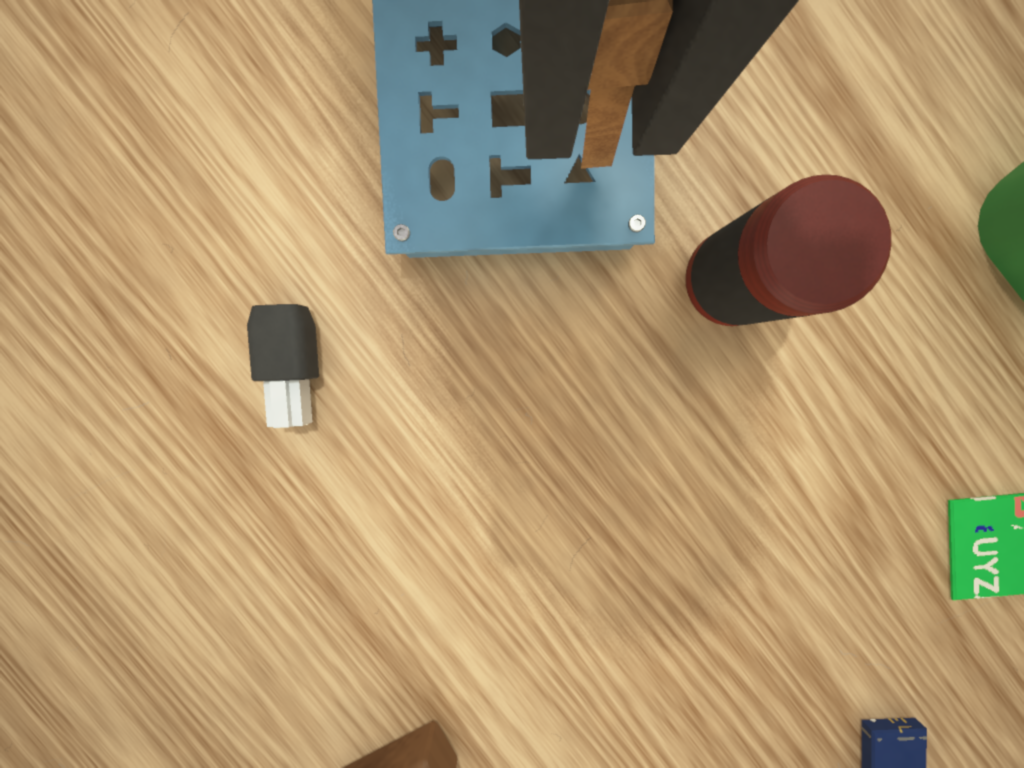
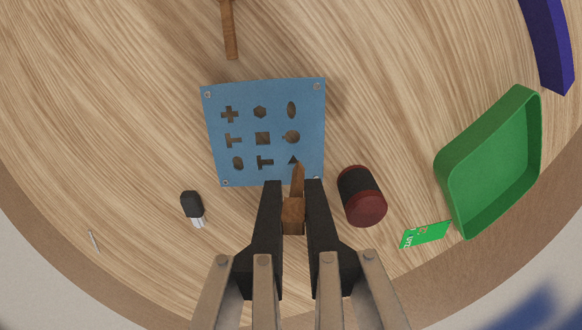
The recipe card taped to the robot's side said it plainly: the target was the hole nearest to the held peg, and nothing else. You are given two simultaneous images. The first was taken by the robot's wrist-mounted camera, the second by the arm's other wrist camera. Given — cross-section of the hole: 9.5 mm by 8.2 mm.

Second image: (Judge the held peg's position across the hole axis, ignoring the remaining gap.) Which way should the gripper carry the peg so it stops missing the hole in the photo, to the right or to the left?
It should carry it to the left.
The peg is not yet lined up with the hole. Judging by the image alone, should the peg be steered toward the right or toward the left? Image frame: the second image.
Toward the left
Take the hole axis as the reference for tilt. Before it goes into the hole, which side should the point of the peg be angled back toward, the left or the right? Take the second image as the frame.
It should be angled back toward the left.
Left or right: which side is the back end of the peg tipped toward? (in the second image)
Left
